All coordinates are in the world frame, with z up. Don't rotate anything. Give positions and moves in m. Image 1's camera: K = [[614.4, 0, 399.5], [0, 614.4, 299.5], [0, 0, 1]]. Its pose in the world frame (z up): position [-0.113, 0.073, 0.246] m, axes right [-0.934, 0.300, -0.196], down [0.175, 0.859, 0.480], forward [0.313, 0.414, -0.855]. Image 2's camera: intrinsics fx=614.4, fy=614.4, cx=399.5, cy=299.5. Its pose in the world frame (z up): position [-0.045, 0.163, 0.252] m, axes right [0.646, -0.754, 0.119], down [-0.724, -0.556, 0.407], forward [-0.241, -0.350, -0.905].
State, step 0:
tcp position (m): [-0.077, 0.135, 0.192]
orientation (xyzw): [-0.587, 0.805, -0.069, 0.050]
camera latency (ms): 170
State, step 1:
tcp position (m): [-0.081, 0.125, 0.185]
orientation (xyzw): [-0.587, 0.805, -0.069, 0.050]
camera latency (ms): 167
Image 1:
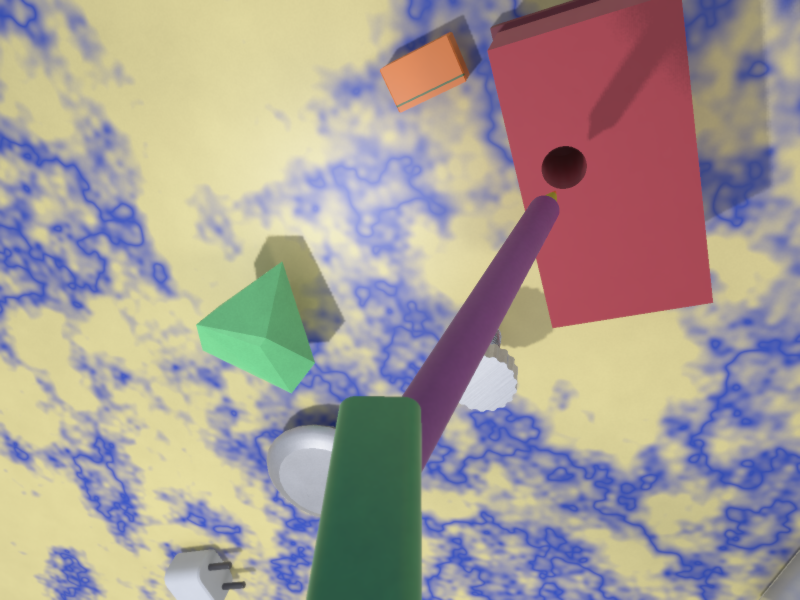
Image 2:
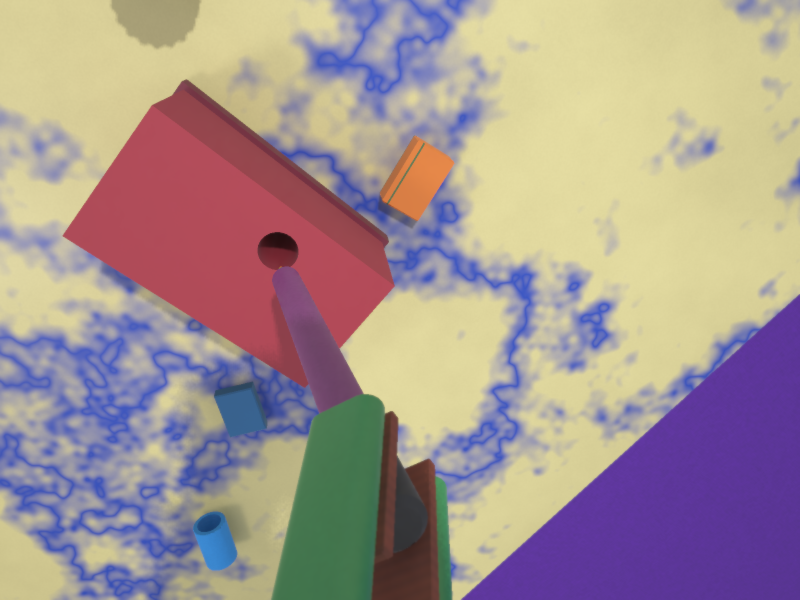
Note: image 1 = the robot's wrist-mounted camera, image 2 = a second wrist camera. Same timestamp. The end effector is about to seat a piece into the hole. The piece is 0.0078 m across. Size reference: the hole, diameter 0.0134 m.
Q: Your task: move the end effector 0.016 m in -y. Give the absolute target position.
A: [-0.081, 0.109, 0.185]
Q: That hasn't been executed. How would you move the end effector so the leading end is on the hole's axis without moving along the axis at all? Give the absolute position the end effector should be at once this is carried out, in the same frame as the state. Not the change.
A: [-0.084, 0.125, 0.185]
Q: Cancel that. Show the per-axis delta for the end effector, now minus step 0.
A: [-0.004, -0.010, -0.007]
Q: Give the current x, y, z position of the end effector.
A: [-0.081, 0.125, 0.185]
